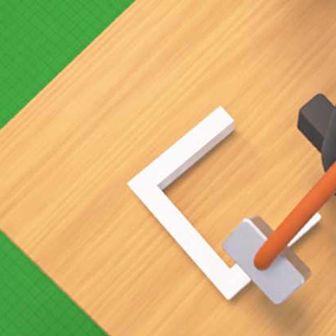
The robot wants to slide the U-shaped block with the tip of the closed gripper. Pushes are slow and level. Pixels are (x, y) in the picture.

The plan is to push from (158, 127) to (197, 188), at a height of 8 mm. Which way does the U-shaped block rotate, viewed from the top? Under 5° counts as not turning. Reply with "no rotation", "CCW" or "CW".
no rotation
